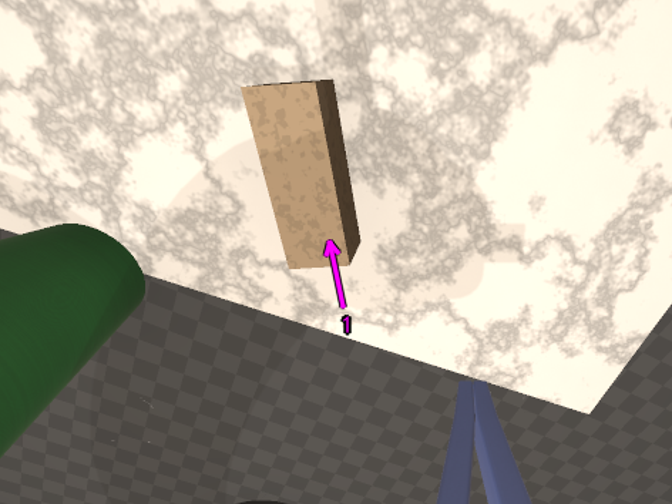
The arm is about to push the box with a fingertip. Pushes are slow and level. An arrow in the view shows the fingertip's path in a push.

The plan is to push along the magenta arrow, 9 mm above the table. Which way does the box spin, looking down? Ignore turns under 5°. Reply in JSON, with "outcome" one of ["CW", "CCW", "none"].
{"outcome": "none"}
